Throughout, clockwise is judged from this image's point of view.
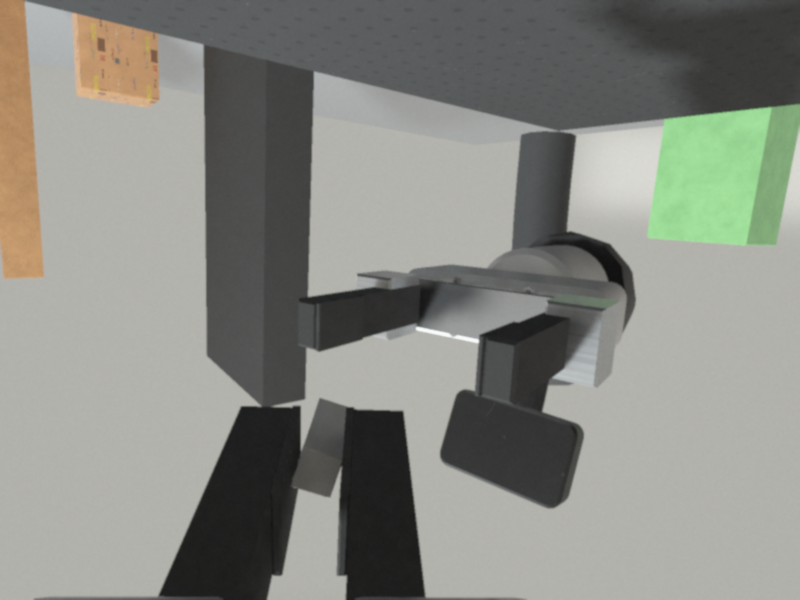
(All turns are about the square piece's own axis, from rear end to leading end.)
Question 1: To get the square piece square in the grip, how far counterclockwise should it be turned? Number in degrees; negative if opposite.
16
